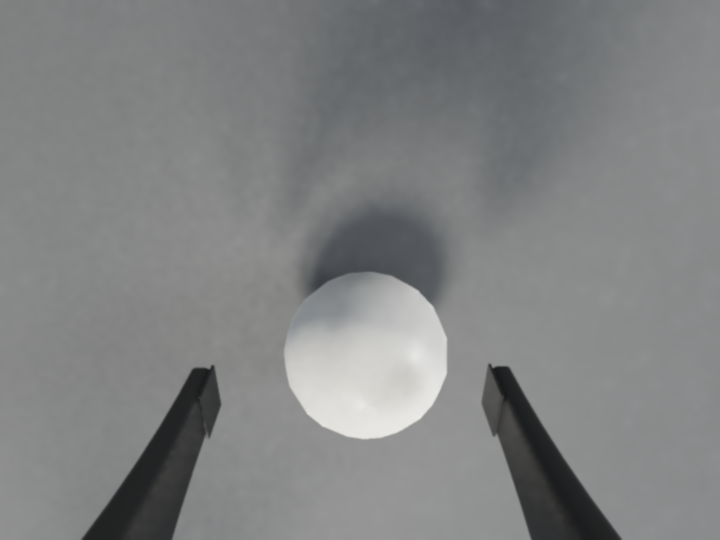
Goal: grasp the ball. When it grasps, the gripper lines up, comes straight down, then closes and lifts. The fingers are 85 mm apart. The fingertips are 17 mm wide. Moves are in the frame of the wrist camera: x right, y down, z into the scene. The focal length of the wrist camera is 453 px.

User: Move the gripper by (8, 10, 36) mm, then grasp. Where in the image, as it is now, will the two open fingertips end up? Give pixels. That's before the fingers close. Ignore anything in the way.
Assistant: (266, 388) and (478, 387)

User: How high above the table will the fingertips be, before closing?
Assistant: 39 mm

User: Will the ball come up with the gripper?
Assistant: Yes.
